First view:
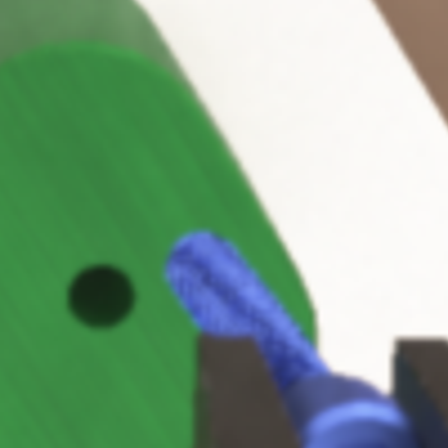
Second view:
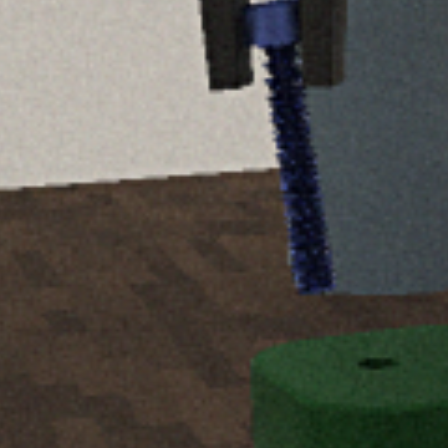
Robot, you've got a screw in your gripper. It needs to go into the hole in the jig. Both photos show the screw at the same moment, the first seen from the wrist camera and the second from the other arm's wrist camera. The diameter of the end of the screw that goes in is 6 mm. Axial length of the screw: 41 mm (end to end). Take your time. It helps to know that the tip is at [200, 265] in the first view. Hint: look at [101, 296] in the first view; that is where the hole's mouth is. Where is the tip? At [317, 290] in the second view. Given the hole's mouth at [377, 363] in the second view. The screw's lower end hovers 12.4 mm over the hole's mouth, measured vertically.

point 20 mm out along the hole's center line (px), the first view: [121, 380]
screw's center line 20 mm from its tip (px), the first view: [267, 353]
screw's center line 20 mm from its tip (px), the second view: [295, 150]
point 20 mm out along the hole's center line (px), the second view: [372, 227]
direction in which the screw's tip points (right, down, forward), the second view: [0.16, 0.98, 0.10]
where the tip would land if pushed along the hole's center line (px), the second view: [320, 375]
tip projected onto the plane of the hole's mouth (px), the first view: [182, 220]
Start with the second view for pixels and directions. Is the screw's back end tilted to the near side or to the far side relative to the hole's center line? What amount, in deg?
1° to the far side
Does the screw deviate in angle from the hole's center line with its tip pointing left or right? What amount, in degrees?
6° right
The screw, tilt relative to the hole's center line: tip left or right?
right
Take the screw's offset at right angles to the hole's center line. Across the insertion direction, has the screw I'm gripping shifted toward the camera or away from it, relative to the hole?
It has shifted toward the camera.
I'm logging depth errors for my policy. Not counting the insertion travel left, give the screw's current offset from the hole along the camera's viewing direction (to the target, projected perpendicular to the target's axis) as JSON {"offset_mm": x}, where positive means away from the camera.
{"offset_mm": -5.9}
